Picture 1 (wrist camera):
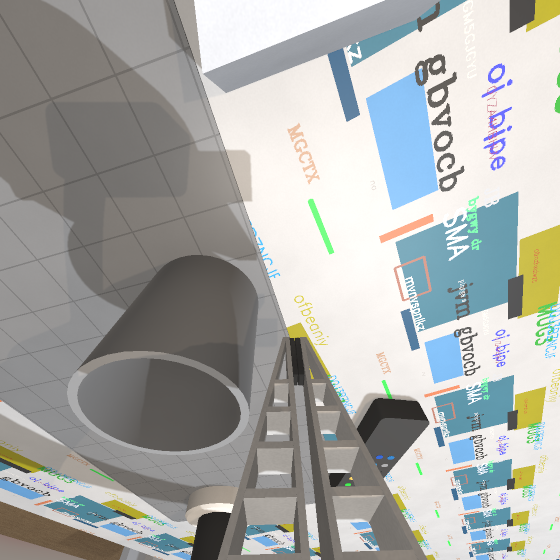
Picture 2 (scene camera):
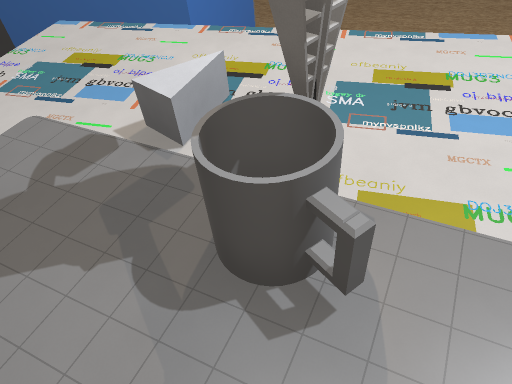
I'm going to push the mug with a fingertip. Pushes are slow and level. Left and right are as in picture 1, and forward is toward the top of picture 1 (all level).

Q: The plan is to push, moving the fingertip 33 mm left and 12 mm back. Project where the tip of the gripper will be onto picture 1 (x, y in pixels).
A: (226, 361)

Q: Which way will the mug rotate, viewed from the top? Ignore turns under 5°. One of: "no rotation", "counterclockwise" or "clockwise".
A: no rotation
